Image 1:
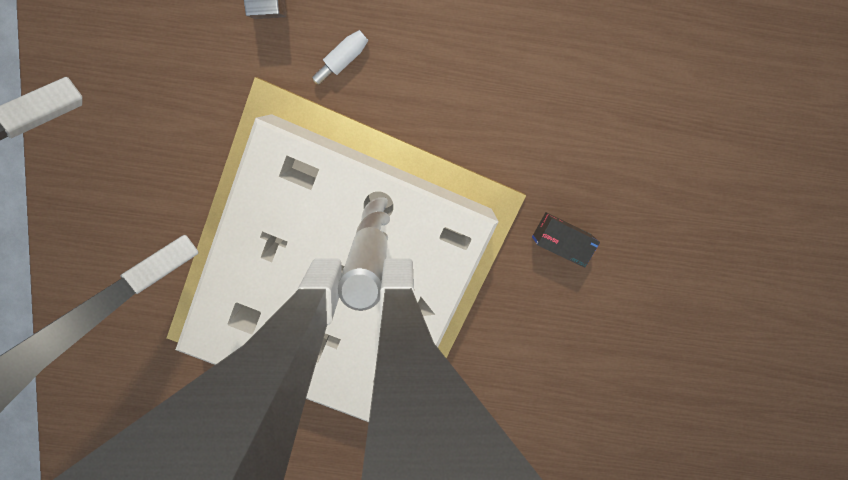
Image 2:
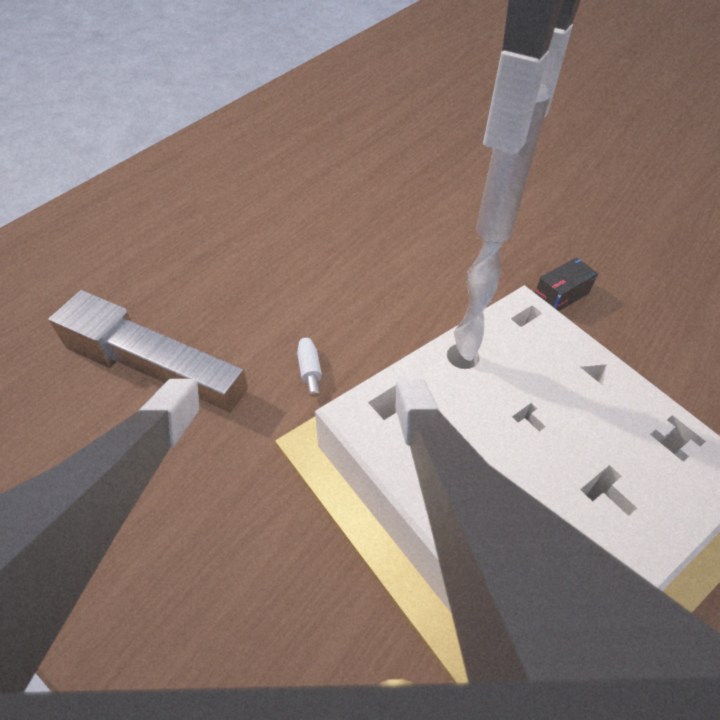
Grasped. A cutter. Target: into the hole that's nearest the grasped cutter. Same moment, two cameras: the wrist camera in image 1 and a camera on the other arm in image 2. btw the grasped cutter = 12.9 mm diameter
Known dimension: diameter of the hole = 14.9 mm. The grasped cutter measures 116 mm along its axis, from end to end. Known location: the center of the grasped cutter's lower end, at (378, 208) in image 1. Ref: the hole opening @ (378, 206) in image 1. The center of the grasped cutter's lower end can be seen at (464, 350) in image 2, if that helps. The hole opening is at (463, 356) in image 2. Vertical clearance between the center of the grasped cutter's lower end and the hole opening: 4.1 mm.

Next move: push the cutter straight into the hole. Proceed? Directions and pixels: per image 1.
Yes. It's lined up and straight, so push it straight in.
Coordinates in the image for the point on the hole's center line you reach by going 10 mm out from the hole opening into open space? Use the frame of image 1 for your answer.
(376, 210)
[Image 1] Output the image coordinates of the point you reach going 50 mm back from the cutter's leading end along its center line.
(372, 233)
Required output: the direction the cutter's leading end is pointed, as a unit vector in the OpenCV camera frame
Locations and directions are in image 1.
[-0.03, -0.26, 0.97]
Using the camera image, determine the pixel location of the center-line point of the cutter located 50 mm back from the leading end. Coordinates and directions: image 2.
(486, 263)
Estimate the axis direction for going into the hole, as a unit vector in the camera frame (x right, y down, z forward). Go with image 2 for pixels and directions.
[-0.02, 0.62, 0.79]
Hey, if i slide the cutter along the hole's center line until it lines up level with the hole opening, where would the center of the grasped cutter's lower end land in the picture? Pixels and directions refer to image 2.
(463, 355)
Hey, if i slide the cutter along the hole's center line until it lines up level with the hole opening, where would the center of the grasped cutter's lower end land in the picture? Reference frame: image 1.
(378, 206)
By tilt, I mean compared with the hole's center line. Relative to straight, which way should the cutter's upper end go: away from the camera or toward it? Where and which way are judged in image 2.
Its upper end should go toward the camera.
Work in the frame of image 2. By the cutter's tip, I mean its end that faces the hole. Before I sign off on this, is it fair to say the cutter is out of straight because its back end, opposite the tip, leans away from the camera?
Yes
